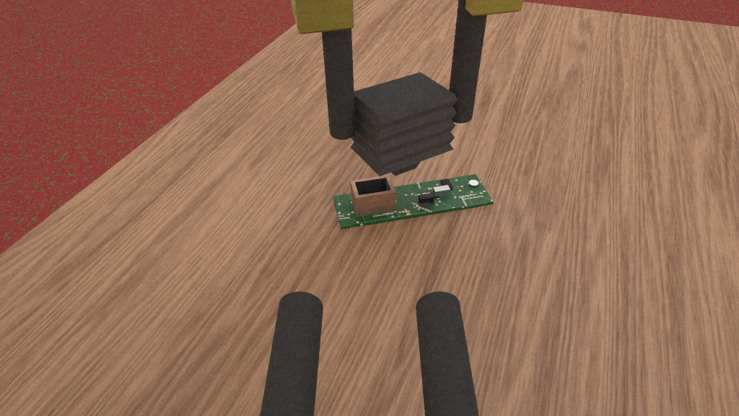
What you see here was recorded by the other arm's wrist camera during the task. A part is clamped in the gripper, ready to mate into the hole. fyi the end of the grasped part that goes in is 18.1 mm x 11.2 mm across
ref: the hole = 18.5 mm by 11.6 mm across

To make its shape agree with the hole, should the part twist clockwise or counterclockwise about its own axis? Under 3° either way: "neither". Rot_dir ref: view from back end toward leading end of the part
clockwise
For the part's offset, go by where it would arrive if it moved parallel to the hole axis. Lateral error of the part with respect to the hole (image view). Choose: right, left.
Right
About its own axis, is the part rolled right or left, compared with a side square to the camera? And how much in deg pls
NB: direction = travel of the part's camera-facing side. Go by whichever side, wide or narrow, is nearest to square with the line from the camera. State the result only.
32° right
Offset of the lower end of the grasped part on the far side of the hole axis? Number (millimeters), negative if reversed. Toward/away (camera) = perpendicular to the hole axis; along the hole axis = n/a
4.6
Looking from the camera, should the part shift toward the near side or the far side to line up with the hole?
Near side
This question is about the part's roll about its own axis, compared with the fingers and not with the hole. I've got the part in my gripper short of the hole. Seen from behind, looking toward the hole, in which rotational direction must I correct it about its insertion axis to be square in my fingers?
Clockwise
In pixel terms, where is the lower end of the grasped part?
(401, 168)
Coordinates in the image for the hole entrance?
(372, 186)
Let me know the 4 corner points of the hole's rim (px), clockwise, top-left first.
(354, 182), (386, 177), (391, 190), (358, 195)
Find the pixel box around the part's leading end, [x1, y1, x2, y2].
[387, 161, 415, 176]
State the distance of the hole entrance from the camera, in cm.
28.0 cm
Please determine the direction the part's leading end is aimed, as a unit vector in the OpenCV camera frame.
[0.04, 0.77, 0.64]
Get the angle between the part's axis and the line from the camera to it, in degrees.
55
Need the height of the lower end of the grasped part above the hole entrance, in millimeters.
9.3
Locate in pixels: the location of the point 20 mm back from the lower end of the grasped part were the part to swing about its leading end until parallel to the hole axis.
(402, 138)
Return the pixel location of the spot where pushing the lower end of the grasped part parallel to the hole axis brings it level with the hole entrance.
(401, 181)
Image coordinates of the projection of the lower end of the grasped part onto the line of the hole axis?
(372, 173)
